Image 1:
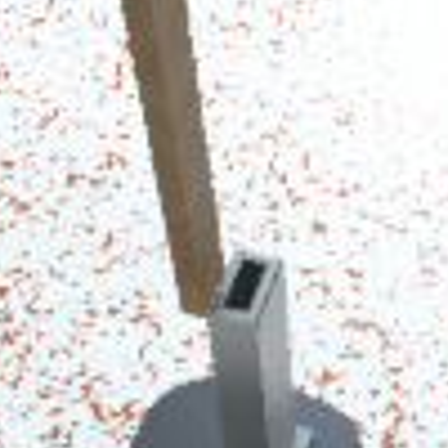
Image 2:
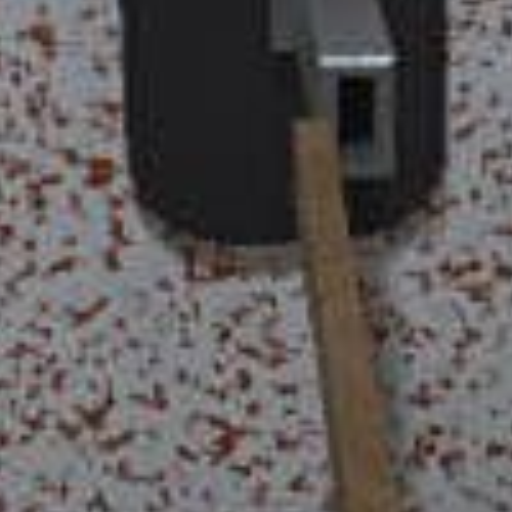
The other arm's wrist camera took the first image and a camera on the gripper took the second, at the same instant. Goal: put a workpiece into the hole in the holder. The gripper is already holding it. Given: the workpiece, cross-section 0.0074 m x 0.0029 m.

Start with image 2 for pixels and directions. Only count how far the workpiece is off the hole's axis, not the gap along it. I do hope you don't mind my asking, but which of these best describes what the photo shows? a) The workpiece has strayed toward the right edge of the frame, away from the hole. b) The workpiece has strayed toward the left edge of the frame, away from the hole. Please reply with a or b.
b

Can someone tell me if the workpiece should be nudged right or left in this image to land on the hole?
It should be nudged right.

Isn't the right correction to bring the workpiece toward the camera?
Yes

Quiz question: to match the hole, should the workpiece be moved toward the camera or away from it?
Toward it
